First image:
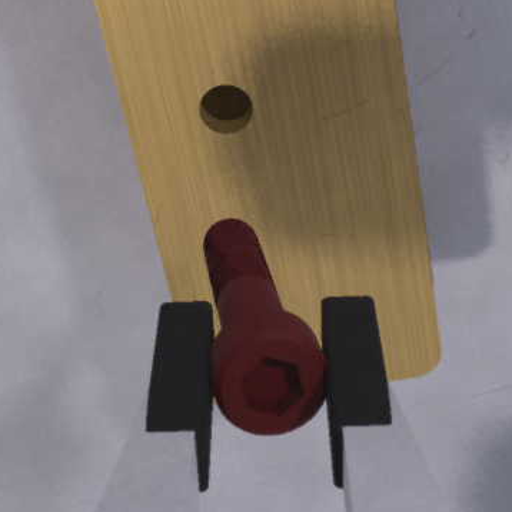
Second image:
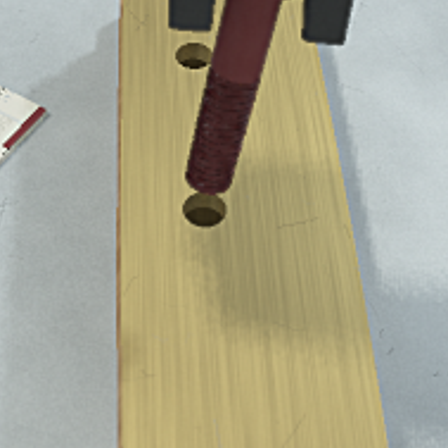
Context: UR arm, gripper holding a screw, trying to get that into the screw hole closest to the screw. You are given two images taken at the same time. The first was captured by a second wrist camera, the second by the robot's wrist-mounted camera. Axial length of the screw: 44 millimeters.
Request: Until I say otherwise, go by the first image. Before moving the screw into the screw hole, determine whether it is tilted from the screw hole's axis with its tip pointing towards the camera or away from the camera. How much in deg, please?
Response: away, 11.2°
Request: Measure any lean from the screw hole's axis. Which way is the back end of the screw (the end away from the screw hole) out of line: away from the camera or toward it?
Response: Toward it
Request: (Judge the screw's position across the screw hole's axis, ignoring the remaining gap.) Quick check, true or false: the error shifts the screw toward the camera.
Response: False
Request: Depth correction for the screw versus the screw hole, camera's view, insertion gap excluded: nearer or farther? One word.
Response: nearer
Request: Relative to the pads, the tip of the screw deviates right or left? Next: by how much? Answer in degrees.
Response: left, 7.4°
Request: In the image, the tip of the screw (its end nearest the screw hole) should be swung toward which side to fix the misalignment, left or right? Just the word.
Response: right
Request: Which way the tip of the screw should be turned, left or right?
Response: It should be turned to the right.
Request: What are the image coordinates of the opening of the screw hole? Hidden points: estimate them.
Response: [225, 109]
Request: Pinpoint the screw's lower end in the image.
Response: [230, 243]
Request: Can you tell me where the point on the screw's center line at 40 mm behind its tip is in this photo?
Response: [267, 368]
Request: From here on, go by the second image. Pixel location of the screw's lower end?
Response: [207, 179]
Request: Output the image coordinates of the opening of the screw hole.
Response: [204, 209]
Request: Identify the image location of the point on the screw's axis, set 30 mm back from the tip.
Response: [247, 23]
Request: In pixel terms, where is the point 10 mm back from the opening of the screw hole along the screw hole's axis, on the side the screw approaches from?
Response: [206, 177]
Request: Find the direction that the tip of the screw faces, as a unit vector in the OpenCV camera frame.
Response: [-0.18, 0.68, 0.71]
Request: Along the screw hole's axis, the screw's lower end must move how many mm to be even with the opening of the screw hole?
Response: 23.0 mm
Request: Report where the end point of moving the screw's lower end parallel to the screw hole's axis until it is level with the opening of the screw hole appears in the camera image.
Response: [202, 256]
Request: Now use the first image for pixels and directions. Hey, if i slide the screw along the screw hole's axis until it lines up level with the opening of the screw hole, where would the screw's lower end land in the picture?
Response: [232, 170]
